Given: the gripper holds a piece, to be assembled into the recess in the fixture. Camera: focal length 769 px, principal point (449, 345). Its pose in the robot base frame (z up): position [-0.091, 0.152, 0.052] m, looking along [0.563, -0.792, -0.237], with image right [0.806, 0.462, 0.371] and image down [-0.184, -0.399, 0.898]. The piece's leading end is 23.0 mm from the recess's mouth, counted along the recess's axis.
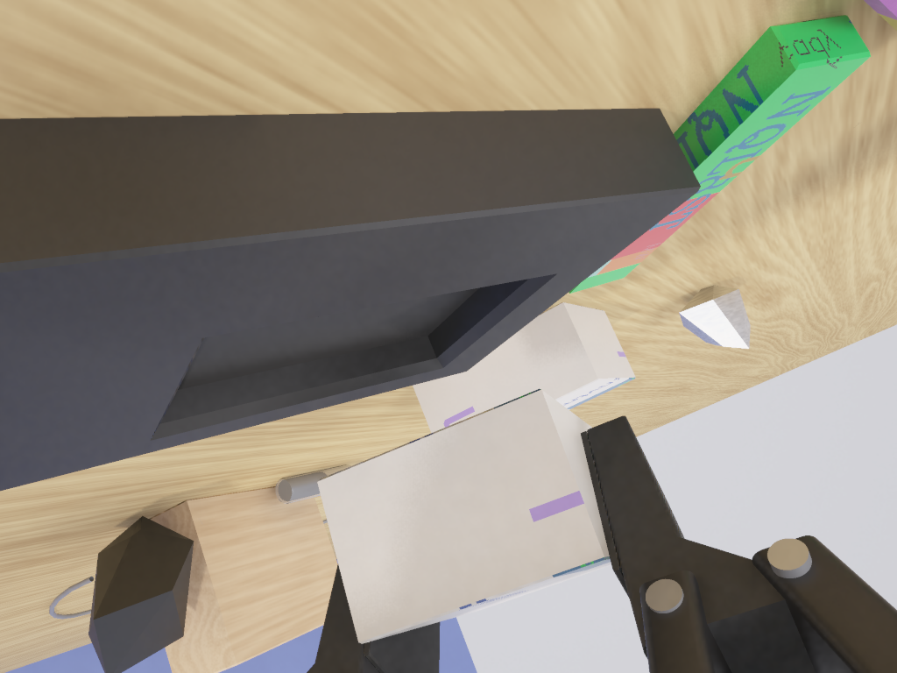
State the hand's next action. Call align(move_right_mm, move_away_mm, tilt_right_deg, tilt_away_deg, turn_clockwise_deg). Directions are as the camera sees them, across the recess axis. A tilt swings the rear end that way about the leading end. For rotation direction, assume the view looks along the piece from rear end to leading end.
align(-14.9, -10.5, 4, 6, -41)
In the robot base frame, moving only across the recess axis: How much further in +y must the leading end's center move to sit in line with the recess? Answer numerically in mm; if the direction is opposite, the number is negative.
1.2
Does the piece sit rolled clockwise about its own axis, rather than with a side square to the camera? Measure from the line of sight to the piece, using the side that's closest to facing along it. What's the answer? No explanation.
no
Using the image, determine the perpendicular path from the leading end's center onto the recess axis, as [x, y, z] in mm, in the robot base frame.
[-18.2, 1.2, 0.0]
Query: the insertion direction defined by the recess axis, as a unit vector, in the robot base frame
[0.00, 0.00, -1.00]
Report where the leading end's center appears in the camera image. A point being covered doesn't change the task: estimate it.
(482, 454)
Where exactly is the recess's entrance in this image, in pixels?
(354, 356)
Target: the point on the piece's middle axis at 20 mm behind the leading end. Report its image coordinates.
(518, 562)
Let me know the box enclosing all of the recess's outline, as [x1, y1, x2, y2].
[163, 280, 543, 434]
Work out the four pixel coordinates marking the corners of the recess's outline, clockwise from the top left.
(213, 341), (543, 280), (440, 366), (163, 434)
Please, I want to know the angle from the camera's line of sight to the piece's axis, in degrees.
78.8 deg
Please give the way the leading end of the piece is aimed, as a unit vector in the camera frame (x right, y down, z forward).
[-0.30, -0.89, 0.34]
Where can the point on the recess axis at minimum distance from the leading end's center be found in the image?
(401, 480)
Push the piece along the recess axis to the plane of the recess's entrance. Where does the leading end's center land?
(436, 340)
